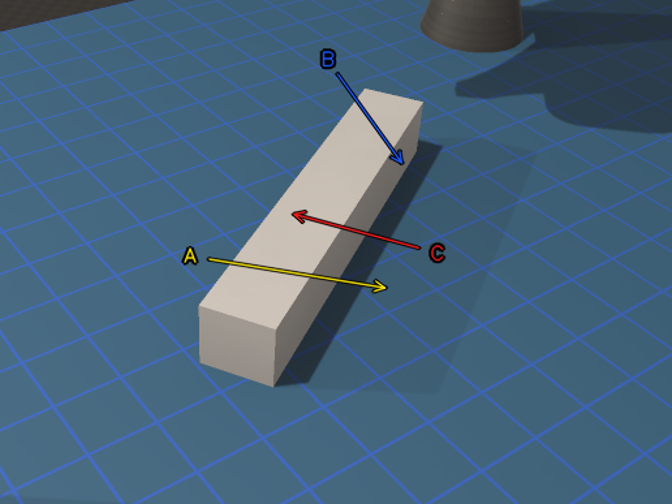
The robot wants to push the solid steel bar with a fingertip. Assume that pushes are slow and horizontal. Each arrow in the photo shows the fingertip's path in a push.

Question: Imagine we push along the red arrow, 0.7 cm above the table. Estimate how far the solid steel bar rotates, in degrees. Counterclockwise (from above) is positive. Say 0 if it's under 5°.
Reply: 15
